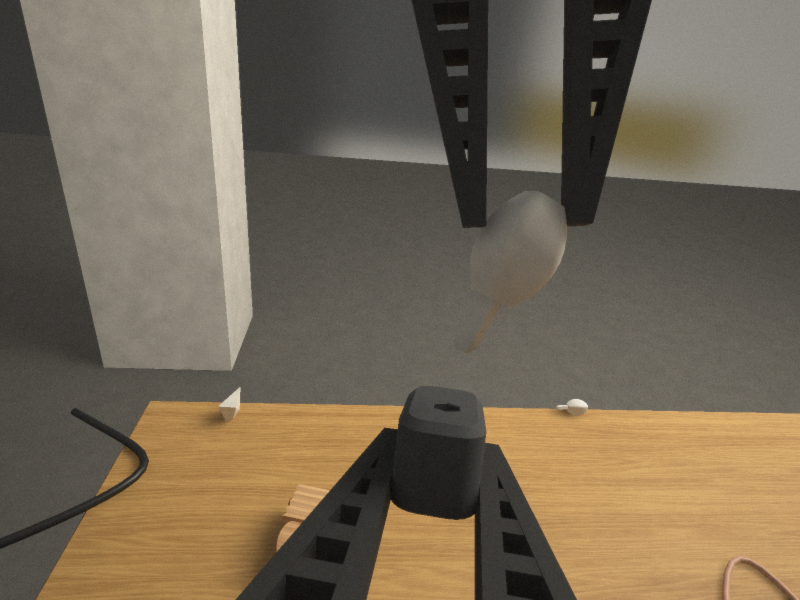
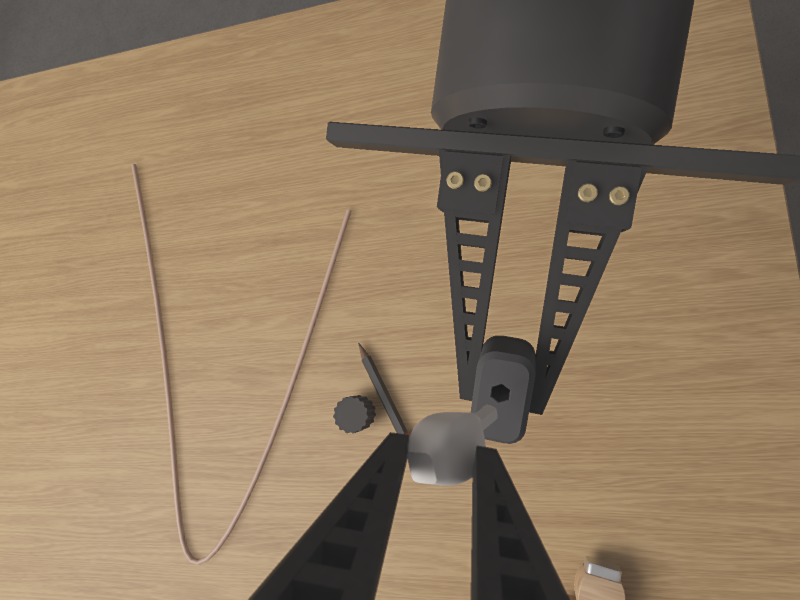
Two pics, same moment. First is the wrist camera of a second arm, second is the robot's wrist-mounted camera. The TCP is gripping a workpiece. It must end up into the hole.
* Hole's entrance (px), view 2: [500, 393]
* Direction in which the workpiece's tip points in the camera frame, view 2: [0.60, -0.19, 0.78]
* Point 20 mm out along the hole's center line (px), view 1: [459, 303]
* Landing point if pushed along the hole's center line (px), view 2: [495, 392]
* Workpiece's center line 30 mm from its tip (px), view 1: [540, 207]
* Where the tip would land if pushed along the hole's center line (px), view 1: [453, 407]
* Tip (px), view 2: [492, 411]
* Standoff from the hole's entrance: 11 mm
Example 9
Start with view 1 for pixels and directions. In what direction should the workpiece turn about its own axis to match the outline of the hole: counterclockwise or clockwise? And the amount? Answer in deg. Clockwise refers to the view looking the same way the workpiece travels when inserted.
Clockwise, 22°
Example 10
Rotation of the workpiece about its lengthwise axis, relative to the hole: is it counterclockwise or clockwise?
Counterclockwise
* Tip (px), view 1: [460, 349]
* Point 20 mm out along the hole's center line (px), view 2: [494, 429]
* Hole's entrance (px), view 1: [446, 406]
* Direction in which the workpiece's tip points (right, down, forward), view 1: [-0.47, 0.88, 0.10]
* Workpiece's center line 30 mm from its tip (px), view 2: [425, 464]
